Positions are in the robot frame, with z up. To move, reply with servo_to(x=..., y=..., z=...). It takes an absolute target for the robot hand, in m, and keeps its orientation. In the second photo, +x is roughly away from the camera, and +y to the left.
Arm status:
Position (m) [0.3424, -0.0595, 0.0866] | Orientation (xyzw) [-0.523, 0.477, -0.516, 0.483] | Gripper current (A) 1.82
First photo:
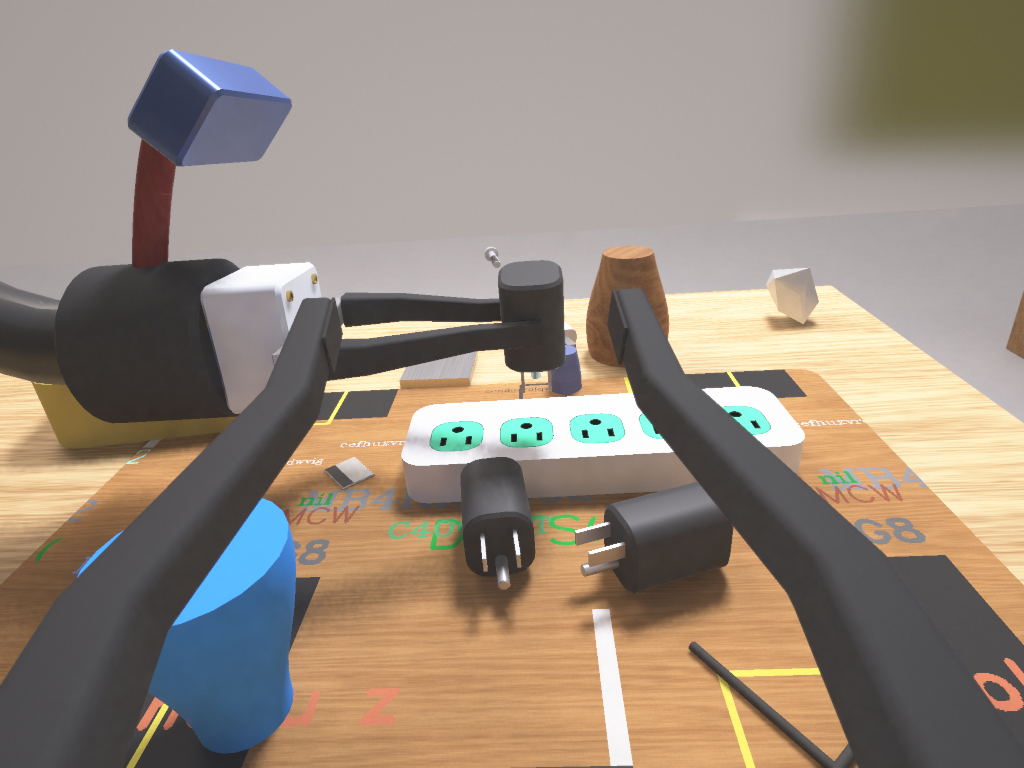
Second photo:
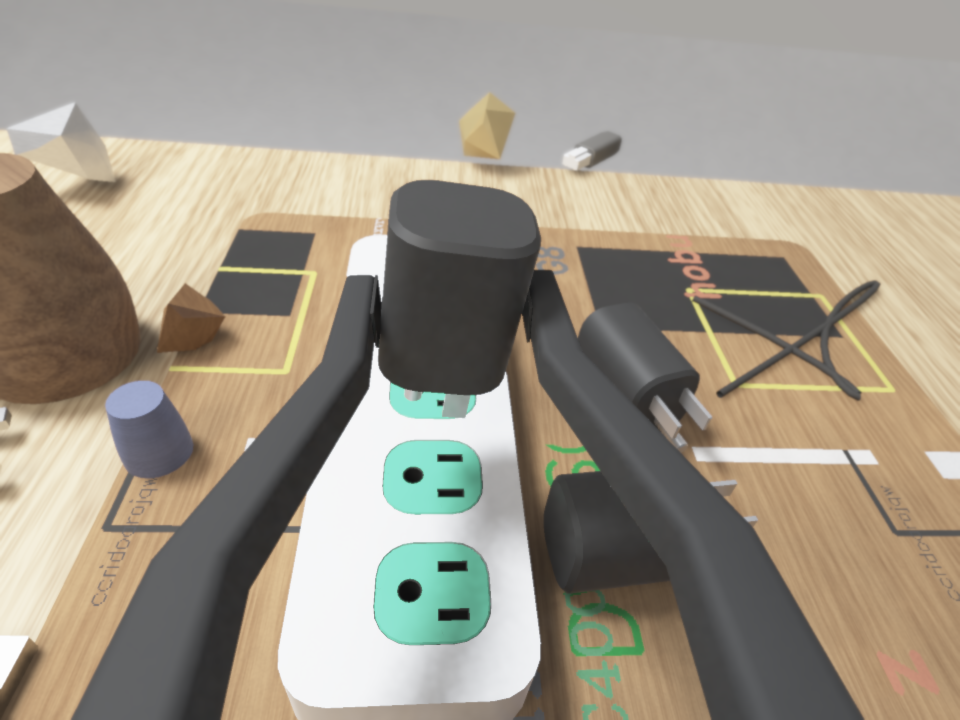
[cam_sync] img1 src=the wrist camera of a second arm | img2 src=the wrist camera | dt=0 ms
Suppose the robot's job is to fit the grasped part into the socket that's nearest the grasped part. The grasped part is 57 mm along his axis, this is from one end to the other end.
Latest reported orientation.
[-0.523, 0.477, -0.516, 0.483]
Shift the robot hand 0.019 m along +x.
servo_to(x=0.3614, y=-0.0595, z=0.0866)
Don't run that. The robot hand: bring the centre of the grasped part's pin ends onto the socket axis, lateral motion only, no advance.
servo_to(x=0.3360, y=-0.0600, z=0.0866)
